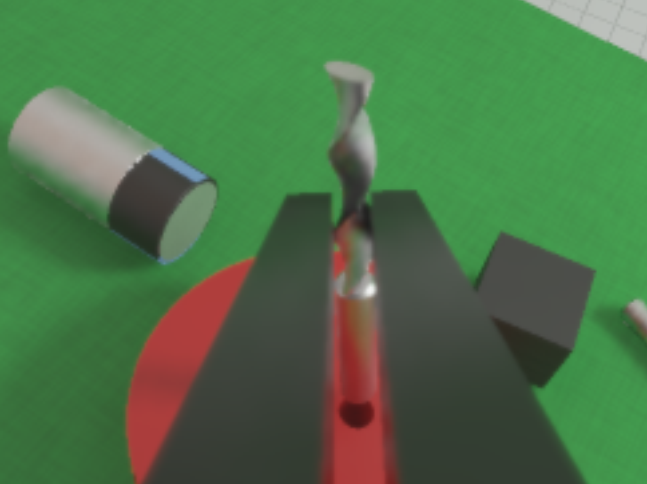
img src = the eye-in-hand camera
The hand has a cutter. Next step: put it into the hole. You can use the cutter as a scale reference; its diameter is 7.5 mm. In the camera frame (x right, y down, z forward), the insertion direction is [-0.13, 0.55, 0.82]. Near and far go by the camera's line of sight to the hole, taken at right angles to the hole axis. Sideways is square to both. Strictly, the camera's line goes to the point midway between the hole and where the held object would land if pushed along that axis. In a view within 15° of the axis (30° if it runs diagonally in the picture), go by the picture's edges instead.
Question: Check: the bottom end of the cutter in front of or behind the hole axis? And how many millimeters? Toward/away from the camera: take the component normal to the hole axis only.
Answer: 2.7 mm behind

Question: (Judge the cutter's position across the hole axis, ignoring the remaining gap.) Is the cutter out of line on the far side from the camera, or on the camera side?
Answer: On the far side from the camera, 2.7 mm.

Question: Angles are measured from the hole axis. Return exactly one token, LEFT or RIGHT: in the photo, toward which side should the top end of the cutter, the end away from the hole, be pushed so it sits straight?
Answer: RIGHT

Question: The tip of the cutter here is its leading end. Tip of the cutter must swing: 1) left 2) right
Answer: 1

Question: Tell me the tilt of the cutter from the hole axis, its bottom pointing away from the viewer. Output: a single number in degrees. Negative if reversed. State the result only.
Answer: -1.4
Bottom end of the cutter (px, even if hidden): (357, 390)
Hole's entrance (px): (356, 411)
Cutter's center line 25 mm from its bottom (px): (356, 324)
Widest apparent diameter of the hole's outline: 36 px
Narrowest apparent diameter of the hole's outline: 33 px
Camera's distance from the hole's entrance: 18.9 cm
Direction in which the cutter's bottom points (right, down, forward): [0.04, 0.63, 0.78]
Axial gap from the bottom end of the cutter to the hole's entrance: 4.5 mm
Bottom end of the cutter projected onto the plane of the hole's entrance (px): (354, 399)
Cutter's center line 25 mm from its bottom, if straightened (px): (378, 334)
